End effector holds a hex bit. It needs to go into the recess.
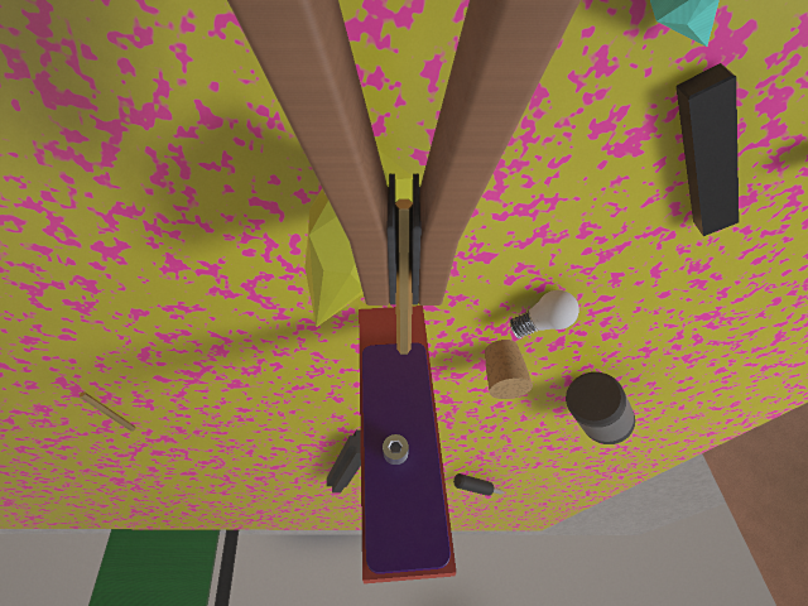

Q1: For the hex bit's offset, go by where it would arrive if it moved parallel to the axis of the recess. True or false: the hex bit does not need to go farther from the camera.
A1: True
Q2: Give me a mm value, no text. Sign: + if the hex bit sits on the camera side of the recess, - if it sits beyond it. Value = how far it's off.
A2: -1.0
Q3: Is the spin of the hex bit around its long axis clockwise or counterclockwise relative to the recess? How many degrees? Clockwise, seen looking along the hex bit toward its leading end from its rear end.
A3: Unclear from this view: somewhere between 20 degrees clockwise and 10 degrees counterclockwise. A closer look or another angle would help.
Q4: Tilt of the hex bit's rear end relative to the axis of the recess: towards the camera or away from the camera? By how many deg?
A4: 0 degrees
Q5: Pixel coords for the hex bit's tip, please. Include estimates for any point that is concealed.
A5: (404, 349)
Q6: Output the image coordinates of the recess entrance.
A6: (395, 446)
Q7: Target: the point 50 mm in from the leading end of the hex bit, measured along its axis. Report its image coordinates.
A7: (404, 213)
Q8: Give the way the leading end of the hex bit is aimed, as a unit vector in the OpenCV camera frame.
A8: [0.00, 0.63, 0.78]
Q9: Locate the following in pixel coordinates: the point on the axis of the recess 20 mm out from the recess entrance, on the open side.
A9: (394, 425)
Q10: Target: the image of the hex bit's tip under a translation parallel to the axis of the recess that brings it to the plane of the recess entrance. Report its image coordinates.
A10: (404, 444)
